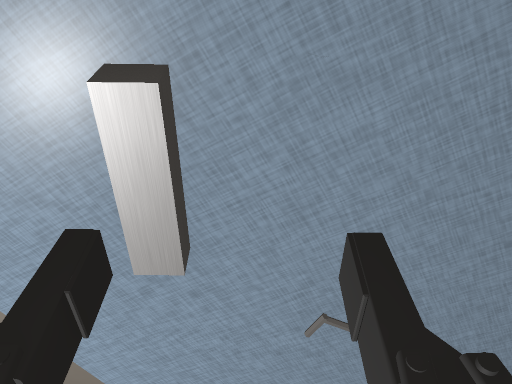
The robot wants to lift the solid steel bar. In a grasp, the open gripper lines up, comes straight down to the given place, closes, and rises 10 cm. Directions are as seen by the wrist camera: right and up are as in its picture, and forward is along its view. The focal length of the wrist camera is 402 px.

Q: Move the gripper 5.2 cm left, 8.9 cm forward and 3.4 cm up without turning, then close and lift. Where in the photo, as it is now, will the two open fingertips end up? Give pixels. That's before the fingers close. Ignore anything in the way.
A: (72, 165) and (211, 166)

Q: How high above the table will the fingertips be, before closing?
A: 2.1 cm

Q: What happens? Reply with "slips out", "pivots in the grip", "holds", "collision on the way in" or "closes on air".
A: holds
